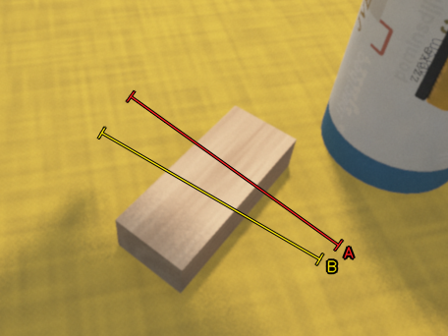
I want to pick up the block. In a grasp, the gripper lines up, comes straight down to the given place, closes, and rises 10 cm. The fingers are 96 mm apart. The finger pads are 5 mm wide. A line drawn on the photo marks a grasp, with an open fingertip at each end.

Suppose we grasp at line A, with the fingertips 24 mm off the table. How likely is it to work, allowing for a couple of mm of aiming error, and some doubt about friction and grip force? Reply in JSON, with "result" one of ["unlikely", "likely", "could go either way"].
{"result": "unlikely"}
